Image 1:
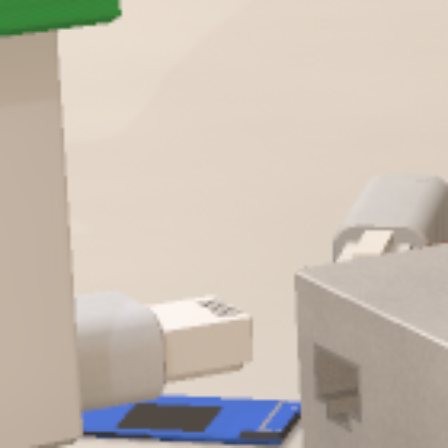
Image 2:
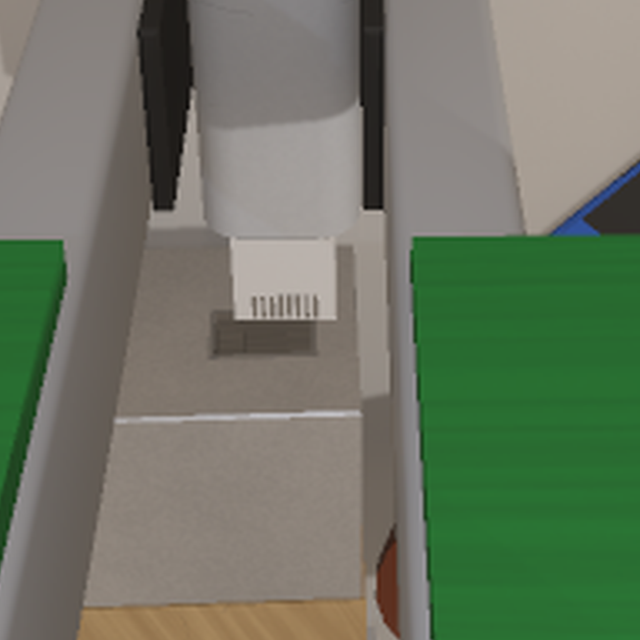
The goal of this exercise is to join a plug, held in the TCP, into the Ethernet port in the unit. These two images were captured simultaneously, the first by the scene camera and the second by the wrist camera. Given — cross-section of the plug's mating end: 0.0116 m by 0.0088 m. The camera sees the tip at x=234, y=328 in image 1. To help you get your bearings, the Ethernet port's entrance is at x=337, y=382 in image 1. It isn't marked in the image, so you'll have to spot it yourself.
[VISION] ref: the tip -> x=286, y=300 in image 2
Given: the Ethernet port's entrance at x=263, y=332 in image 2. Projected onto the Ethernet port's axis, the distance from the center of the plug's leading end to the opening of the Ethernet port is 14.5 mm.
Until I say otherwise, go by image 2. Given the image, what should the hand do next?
Move the plug 3.0 mm left and 9.9 mm to the far side. Then guide it straight in.
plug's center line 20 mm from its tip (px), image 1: x=106, y=349
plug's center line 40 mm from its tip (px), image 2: x=275, y=16
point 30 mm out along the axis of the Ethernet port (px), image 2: x=254, y=144
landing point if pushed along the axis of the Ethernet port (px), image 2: x=289, y=389
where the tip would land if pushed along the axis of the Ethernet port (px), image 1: x=323, y=311
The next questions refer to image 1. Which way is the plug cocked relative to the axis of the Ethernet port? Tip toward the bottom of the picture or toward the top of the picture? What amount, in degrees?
down, 1 degree
